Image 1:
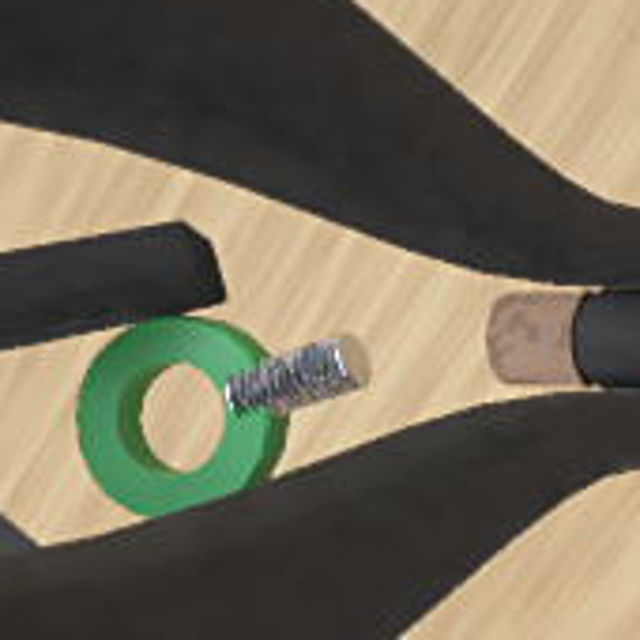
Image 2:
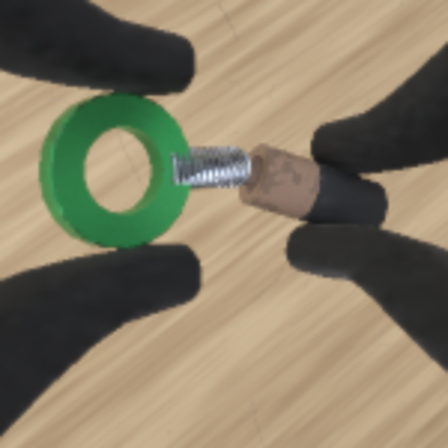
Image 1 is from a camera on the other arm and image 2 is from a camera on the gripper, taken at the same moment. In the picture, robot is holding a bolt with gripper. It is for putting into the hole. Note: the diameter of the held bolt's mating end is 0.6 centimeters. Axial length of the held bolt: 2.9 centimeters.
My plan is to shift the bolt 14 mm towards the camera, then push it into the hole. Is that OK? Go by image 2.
Not yet. That move goes the wrong way. Swing the bolt's rear end 16° up in the image and 12° away from the camera, pivoting on its leading end. Move the bolt 14 mm away from the camera. Then guide it straight in.
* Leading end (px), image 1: (356, 359)
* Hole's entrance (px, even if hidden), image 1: (511, 338)
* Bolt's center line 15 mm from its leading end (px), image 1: (218, 405)
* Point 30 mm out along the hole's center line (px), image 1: (275, 338)
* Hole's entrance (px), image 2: (253, 173)
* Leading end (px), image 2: (239, 166)
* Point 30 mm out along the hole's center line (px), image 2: (76, 116)
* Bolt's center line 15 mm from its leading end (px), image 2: (146, 169)
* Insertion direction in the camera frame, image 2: [0.85, 0.29, 0.45]
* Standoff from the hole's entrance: 9 mm
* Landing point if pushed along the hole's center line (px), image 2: (292, 183)
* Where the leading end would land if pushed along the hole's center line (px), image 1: (436, 359)
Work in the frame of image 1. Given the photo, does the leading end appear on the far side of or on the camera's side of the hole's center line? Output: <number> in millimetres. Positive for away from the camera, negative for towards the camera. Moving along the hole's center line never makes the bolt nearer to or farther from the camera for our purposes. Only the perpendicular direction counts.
-14
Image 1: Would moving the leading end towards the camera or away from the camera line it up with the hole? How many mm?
14 mm away
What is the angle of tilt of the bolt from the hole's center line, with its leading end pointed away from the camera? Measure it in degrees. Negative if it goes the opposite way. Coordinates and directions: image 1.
9
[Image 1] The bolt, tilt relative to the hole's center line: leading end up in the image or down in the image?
Up
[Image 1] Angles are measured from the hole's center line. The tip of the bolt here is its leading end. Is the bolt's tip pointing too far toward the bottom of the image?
No
